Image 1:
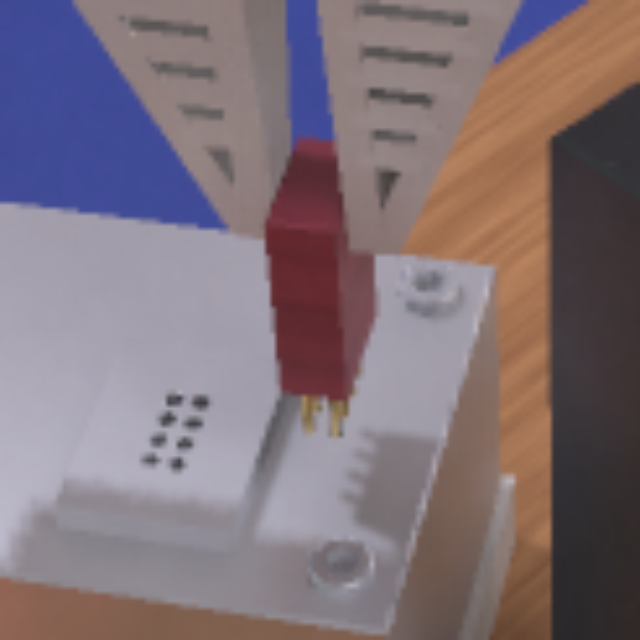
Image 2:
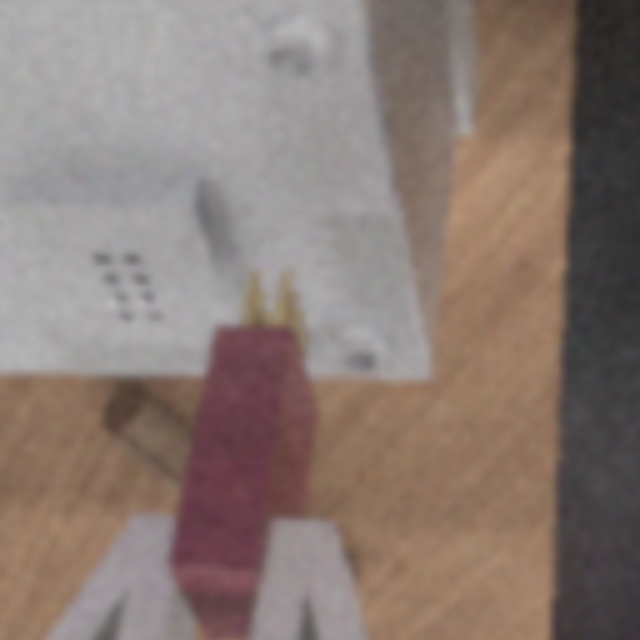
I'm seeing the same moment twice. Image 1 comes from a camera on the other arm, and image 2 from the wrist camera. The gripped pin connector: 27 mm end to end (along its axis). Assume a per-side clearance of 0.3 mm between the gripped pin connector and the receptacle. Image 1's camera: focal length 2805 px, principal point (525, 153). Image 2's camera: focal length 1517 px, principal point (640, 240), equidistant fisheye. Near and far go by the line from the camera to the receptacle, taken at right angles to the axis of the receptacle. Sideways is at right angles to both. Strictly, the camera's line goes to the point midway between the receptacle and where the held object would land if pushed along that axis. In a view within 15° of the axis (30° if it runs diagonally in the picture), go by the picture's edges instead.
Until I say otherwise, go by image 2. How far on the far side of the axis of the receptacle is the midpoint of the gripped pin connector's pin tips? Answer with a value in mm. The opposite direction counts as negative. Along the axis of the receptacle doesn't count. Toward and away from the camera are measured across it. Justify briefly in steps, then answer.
Image 2: tip at (280, 304), receptacle at (129, 289)
Image 1: tip at (333, 401), receptacle at (175, 430)
Let g be the gap along the axis, d the offset away from image 2's camera, and s the offset to the right in image 2
s ≈ 12.3 mm
In image 2 it looks -2.1 mm out along the axis: 0.81 g + 0.59 d - 0.03 s = -2.1
In image 1 it looks 0.5 mm out along the axis: 0.68 g - 0.54 d - 0.5 s = 0.5
Solving: g = 3.6 mm, d = -7.8 mm
Answer: -7.8
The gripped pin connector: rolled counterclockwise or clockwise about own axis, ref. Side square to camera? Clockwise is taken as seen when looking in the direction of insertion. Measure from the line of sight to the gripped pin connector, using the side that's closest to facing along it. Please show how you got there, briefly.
Across its tip, its midline runs from (259, 304) to (301, 304)
Square to the camera, that would run from (259, 300) to (301, 308)
So it's rolled about 17° counterclockwise
Answer: Counterclockwise
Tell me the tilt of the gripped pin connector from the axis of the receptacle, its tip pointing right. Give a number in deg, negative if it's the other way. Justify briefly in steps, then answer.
Tip at (280, 304)
20 mm back along its center line: (241, 524)
If it were straight, that would be at (241, 524)
The difference has a component of 0.0 px right
At about 13.93 px/mm, that's 0.0 / 13.93 = 0.0 mm
Its back end leans asin(0.0 / 20) = 0° that way
Answer: 0
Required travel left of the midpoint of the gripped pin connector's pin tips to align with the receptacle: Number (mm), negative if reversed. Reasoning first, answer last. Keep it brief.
Tip at (280, 304), receptacle at (129, 289)
Gap along the axis ≈ 3.6 mm
Pushed straight in, it lands at (287, 268)
Its miss has a component of 149.1 px right
Scale that way ≈ 12.08 px/mm
Offset = 149.1 / 12.08 = 12.3 mm
Answer: 12.3
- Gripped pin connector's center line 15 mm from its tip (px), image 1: (324, 283)
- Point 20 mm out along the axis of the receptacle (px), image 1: (154, 273)
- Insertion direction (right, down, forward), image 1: [0.01, 0.75, 0.67]
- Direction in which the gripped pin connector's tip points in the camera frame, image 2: [0.00, -0.76, 0.65]
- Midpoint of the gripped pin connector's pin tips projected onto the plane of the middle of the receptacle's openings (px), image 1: (335, 429)
